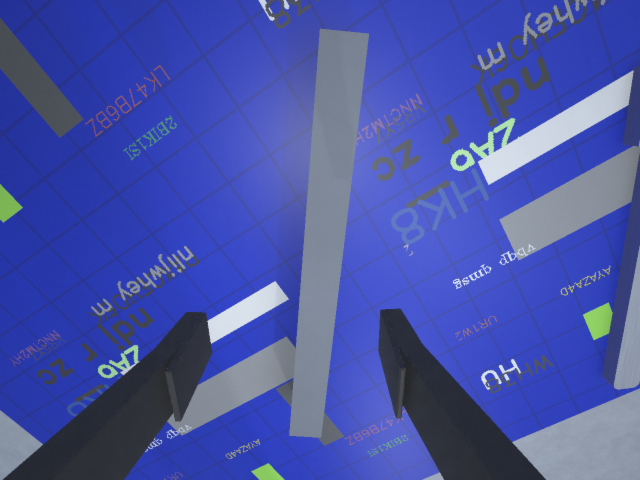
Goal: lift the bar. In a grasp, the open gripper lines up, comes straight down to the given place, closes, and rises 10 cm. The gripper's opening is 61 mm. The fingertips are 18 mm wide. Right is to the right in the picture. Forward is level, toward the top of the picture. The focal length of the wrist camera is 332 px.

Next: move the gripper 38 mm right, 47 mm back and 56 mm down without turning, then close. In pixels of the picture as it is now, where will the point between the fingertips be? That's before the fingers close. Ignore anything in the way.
(370, 343)

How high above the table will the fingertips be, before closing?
17 mm

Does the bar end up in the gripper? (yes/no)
no
